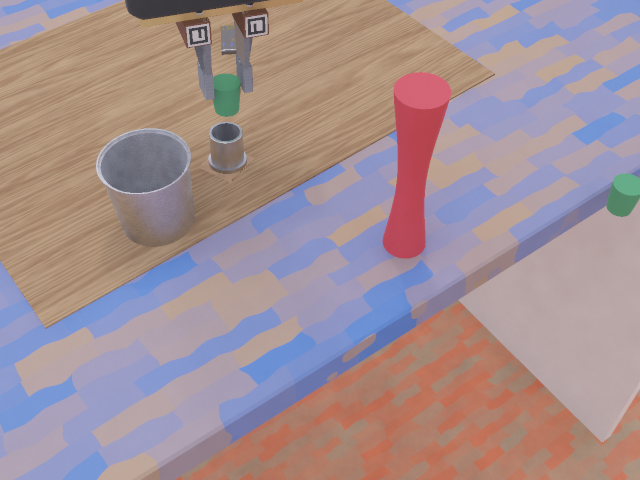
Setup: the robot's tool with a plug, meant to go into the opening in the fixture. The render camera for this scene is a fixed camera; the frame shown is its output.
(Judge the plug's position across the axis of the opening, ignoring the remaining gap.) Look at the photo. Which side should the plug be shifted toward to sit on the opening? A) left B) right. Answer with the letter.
A
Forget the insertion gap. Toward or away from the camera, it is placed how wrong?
Too far away from the camera
